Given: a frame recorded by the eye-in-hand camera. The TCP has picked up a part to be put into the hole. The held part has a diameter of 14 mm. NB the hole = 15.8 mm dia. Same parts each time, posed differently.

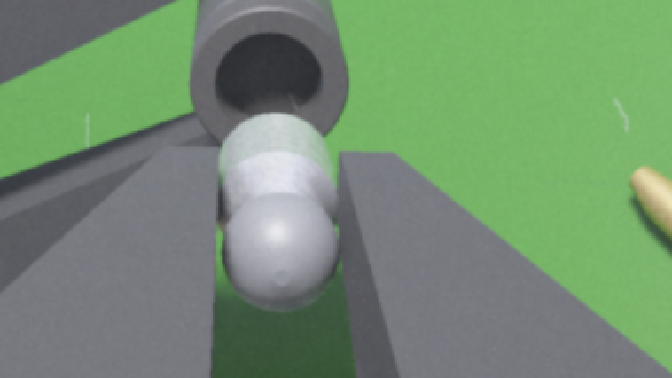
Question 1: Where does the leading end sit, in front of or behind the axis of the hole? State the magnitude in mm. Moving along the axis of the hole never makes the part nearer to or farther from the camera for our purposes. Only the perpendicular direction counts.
0.1 mm behind
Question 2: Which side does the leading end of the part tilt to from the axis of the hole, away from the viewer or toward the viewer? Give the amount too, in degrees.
0°
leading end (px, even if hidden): (274, 166)
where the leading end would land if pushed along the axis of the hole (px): (269, 85)
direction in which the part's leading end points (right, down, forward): [-0.02, -0.24, 0.97]
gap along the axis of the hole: 31.2 mm

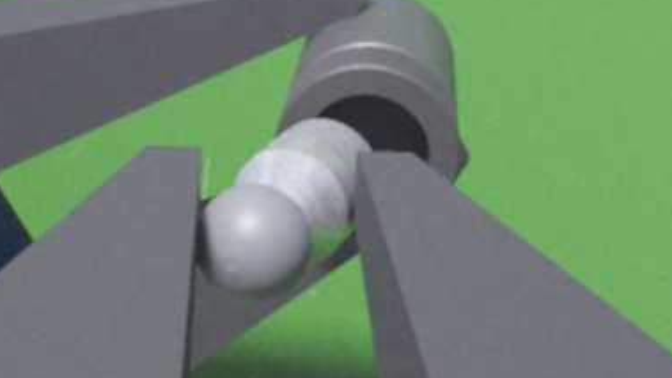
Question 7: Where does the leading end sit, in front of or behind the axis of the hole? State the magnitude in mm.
1.9 mm behind
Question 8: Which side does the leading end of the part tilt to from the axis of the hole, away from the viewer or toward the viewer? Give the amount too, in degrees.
0°
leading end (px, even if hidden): (325, 173)
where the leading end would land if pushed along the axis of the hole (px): (327, 163)
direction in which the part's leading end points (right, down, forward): [0.35, -0.18, 0.92]
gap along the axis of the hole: 3.4 mm

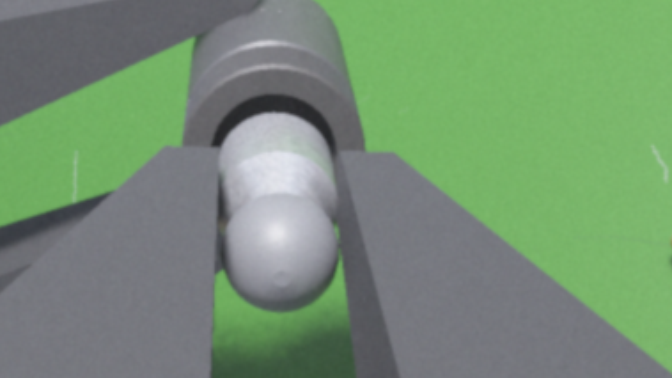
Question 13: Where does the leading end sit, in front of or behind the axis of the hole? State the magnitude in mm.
0.0 mm
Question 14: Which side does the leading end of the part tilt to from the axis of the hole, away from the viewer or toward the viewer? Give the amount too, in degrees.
0°
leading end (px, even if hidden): (274, 165)
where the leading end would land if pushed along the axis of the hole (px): (273, 153)
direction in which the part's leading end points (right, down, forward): [-0.02, -0.25, 0.97]
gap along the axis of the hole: 4.1 mm

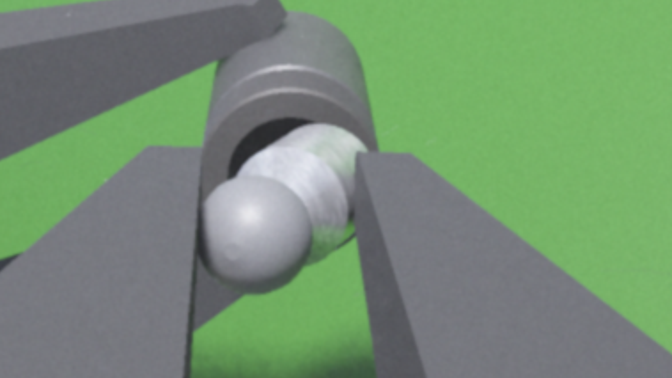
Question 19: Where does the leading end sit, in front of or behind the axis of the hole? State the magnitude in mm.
1.2 mm in front
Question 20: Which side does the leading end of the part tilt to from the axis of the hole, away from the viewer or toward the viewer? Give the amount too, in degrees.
7° away
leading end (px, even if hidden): (324, 179)
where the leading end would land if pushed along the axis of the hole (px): (323, 167)
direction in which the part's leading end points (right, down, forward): [0.34, -0.11, 0.93]
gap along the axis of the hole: 4.4 mm

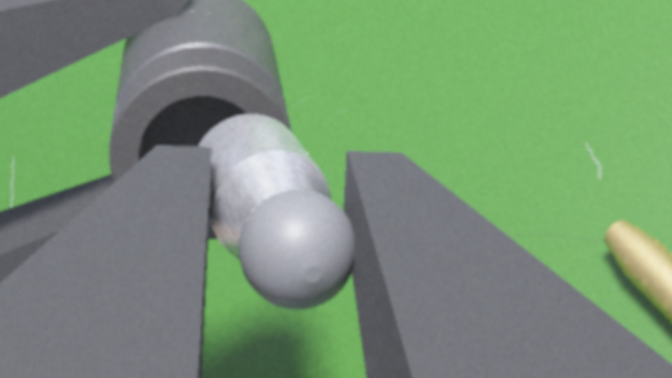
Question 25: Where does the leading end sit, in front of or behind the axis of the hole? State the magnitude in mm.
0.5 mm behind
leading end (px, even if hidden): (246, 167)
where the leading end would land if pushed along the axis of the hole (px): (245, 156)
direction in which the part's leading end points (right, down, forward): [-0.23, -0.23, 0.94]
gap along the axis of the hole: 3.7 mm
